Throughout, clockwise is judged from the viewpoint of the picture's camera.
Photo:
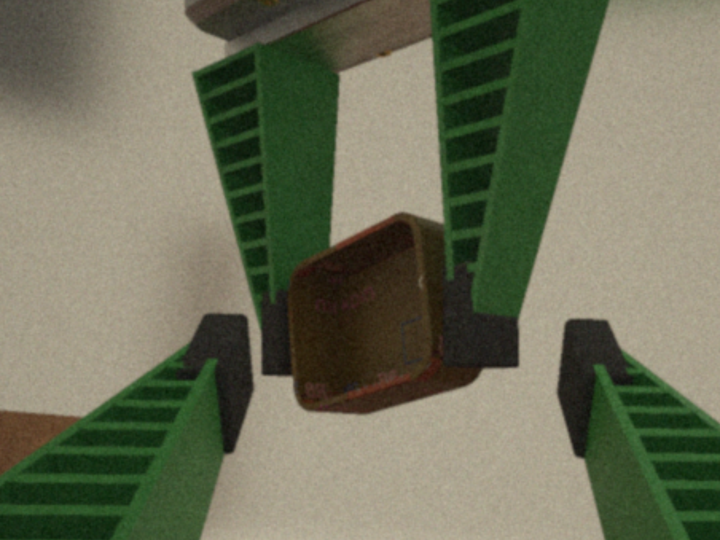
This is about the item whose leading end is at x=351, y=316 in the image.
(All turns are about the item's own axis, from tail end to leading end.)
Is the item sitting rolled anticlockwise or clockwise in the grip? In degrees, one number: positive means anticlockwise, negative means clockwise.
+10
